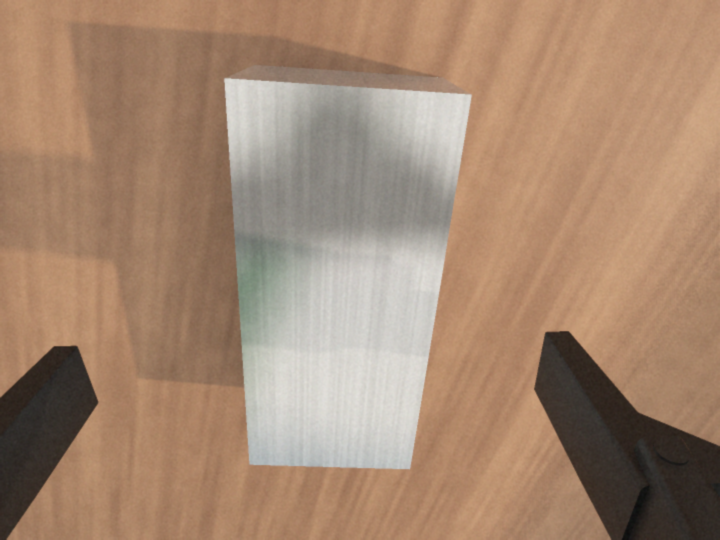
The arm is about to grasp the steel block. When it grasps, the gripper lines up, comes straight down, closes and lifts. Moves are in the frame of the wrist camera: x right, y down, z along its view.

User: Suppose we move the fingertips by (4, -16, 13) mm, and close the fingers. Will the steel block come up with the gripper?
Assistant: Yes.
